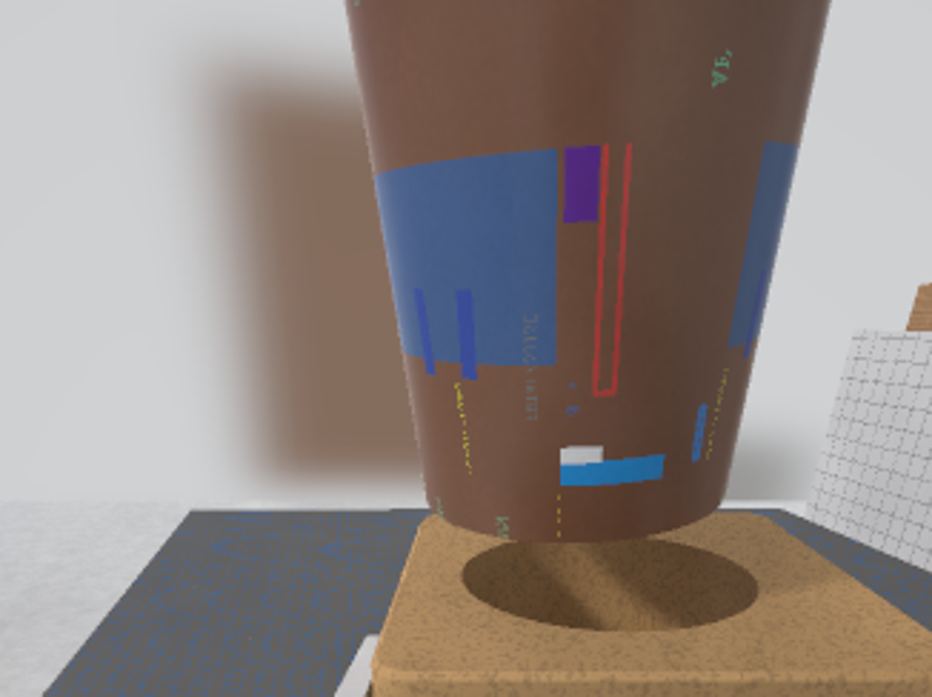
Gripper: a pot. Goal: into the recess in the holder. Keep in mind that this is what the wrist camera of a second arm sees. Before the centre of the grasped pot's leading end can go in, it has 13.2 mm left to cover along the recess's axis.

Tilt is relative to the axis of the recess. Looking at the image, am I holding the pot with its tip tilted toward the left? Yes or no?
No
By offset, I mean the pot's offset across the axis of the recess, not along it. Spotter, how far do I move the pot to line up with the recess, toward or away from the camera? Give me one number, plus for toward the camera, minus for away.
-3.1 mm
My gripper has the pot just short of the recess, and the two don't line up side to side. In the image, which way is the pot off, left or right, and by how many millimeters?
Left, 5.6 mm
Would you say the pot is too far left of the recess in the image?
Yes
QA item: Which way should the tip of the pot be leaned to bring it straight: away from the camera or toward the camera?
The tip should be leaned 6.0° toward the camera.
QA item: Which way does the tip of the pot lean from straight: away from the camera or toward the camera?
The tip leans 6.0° away from the camera.
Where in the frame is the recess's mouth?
(605, 573)
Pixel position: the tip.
(572, 487)
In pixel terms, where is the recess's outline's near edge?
(606, 631)
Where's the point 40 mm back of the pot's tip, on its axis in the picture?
(579, 105)
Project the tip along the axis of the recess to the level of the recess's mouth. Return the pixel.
(567, 578)
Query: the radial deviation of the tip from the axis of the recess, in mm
6.4 mm
